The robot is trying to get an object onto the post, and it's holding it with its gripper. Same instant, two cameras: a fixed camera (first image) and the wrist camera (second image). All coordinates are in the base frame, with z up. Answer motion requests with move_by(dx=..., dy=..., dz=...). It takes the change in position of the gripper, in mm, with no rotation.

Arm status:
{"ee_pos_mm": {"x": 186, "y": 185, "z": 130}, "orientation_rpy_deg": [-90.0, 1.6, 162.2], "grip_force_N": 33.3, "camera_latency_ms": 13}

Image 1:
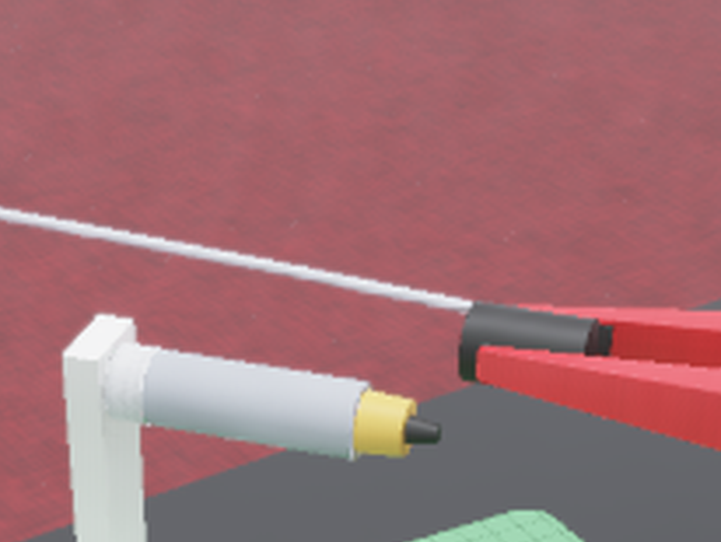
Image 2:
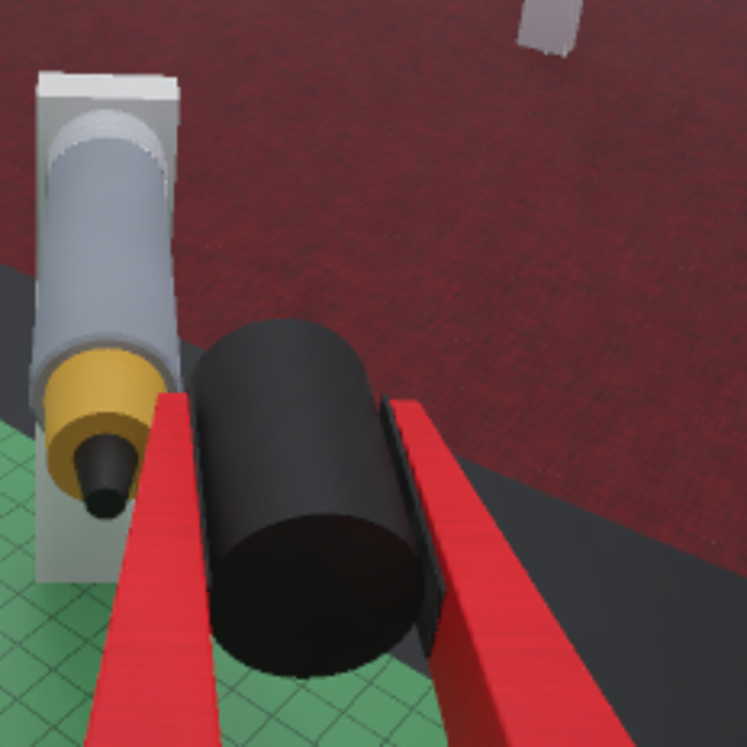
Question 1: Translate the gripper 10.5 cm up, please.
move_by(dx=0, dy=0, dz=105)

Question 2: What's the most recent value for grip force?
33.3 N
